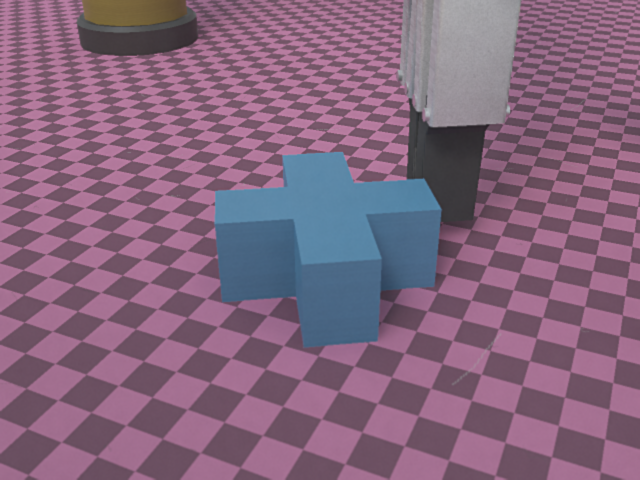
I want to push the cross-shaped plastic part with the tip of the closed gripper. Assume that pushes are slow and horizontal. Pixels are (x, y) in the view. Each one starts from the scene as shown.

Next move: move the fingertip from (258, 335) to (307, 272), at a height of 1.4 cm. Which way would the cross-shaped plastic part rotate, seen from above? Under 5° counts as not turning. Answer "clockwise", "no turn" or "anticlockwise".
anticlockwise

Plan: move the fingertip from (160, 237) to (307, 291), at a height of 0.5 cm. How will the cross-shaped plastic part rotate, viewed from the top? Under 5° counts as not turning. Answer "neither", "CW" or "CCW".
CCW

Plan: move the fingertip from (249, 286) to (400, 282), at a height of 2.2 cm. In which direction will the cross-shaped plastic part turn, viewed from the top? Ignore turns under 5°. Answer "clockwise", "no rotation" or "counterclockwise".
counterclockwise
